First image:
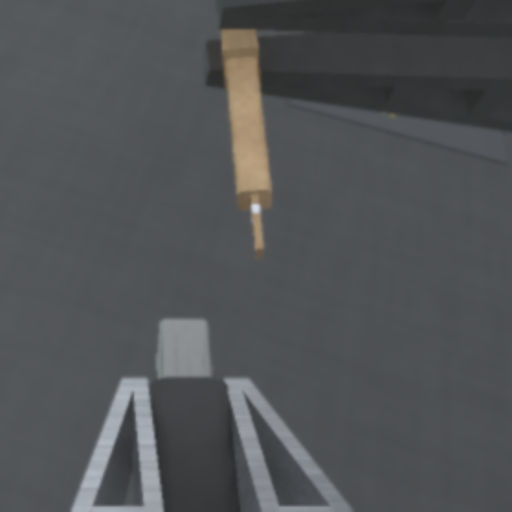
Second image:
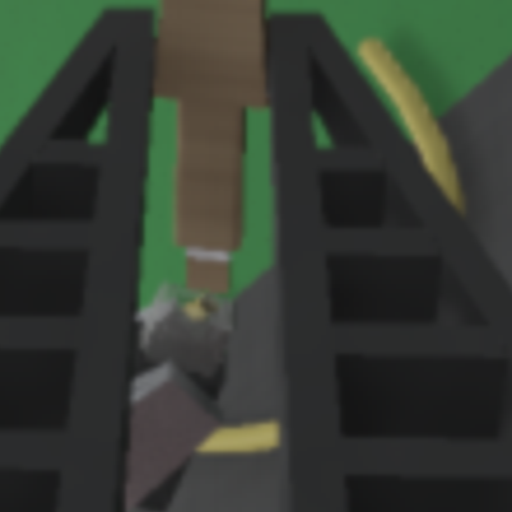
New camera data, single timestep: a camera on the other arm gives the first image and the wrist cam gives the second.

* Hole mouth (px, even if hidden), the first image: [181, 338]
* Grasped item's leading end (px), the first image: [259, 253]
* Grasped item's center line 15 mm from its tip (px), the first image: [247, 134]
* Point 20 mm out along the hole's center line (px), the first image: [171, 193]
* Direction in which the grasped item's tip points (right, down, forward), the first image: [0.02, 0.89, -0.45]
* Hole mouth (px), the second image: [198, 303]
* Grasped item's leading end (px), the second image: [207, 289]
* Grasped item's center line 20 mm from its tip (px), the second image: [211, 125]
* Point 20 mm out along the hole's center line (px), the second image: [258, 163]
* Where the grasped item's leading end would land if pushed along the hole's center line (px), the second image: [178, 357]
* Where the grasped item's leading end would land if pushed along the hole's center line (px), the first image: [270, 328]
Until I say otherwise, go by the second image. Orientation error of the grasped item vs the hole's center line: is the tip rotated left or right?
Right
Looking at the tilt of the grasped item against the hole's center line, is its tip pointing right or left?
Right
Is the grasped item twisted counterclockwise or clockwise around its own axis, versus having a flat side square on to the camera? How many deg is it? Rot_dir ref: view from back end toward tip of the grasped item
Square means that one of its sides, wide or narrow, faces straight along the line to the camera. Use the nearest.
Unclear from this view: probably between 33 deg clockwise and 12 deg counterclockwise. A closer look or another angle would help.
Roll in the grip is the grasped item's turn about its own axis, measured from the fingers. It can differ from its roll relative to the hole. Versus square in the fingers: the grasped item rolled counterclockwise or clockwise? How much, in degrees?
9 deg clockwise
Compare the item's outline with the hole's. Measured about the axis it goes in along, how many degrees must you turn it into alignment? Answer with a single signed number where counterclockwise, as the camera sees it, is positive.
+9 degrees
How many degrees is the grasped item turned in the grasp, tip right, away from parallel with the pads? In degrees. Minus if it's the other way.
0
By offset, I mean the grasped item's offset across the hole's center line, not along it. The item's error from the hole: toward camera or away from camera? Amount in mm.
Toward camera, 9.7 mm.
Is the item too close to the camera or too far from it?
Too close
